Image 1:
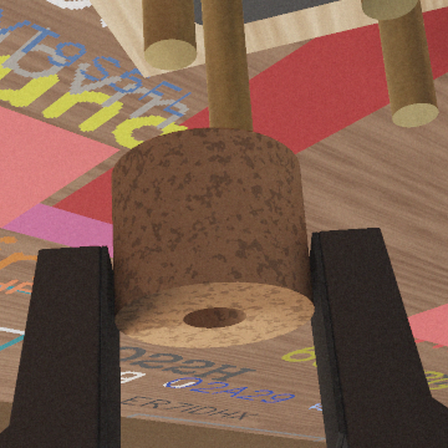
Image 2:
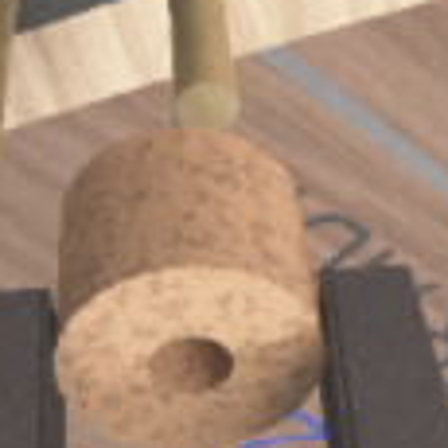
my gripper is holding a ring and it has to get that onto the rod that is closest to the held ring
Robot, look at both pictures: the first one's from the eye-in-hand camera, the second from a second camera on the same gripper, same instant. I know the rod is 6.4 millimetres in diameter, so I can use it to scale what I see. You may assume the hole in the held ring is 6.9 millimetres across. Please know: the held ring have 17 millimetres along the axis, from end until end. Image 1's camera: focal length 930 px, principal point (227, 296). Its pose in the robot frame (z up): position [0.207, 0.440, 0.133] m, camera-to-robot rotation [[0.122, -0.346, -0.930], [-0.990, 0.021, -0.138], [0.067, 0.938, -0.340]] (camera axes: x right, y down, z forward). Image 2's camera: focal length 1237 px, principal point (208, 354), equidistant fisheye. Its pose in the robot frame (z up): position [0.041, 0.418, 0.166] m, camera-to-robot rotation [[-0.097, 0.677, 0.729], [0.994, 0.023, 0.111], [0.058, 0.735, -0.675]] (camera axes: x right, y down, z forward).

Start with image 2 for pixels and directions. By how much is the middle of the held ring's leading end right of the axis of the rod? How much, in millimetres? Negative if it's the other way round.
-3.3
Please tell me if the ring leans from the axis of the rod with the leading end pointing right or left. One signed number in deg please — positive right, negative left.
0
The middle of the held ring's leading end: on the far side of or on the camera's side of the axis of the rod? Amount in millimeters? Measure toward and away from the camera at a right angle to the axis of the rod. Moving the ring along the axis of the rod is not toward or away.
0.1 mm to the far side
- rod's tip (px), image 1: (170, 55)
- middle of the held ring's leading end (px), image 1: (205, 174)
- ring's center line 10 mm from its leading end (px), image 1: (210, 255)
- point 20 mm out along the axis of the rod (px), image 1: (178, 205)
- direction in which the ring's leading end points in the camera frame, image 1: [-0.06, -0.94, 0.34]
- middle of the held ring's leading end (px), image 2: (180, 220)
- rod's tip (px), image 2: (206, 109)
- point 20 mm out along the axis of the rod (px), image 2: (220, 244)
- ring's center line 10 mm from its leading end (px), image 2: (186, 300)
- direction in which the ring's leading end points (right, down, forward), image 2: [-0.06, -0.74, 0.67]
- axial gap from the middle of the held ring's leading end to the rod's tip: 16.4 mm
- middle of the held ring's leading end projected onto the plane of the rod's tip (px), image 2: (173, 112)
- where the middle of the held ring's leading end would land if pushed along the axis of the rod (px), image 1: (197, 52)
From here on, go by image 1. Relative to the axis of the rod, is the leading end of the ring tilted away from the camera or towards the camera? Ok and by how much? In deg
0 degrees
